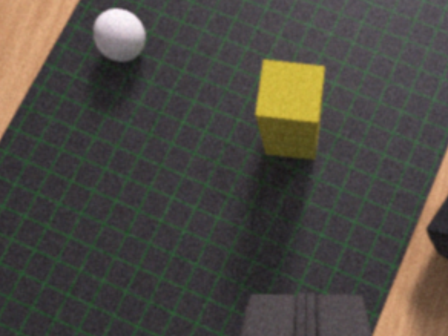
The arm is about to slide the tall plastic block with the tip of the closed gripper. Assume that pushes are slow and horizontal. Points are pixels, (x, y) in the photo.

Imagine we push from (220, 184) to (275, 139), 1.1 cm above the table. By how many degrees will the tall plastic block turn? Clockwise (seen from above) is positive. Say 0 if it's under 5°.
0
